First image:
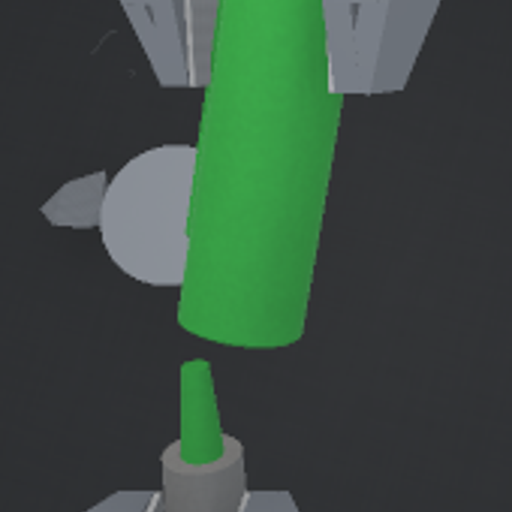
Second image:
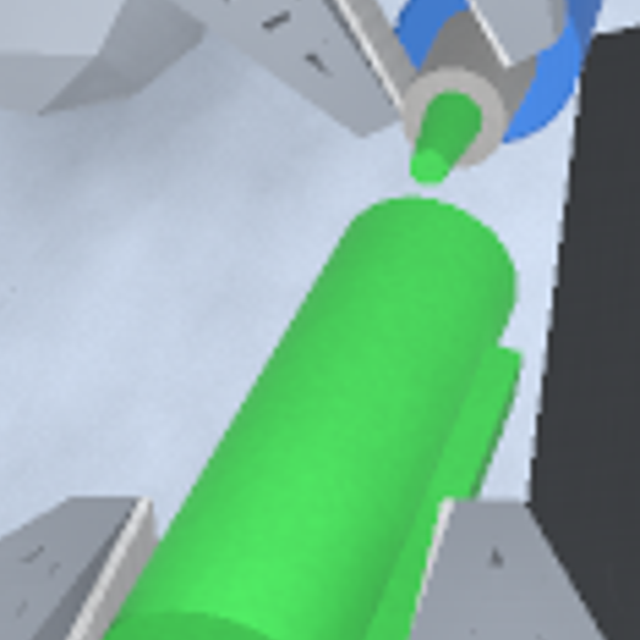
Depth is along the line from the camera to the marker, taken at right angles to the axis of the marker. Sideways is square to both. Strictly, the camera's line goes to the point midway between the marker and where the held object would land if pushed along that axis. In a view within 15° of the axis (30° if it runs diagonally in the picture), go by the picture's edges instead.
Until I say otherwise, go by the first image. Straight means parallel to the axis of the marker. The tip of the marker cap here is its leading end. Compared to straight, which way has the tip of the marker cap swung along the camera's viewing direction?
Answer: Toward the camera
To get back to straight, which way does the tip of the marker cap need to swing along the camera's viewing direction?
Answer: Away from the camera
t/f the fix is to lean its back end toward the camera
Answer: true
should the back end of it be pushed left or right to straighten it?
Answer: left
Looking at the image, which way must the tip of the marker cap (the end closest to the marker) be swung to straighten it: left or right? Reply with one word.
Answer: right
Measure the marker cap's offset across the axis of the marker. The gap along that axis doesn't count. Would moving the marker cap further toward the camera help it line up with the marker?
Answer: Yes
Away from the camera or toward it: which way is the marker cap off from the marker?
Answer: away
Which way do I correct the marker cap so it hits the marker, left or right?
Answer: left
